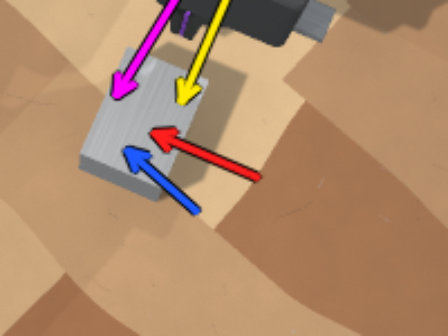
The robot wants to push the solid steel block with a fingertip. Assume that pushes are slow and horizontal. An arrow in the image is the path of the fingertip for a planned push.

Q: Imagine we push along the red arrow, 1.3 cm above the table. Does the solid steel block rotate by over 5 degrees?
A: No.
